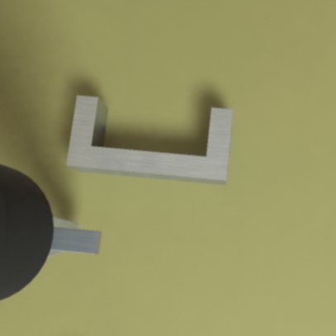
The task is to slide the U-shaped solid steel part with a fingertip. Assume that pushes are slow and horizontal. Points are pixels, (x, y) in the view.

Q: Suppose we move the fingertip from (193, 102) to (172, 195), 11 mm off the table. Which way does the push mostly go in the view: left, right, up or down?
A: down

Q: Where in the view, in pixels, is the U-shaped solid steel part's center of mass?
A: (152, 152)

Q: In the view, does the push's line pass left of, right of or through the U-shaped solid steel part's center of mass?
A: Right of it

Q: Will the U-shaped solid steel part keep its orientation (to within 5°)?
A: No
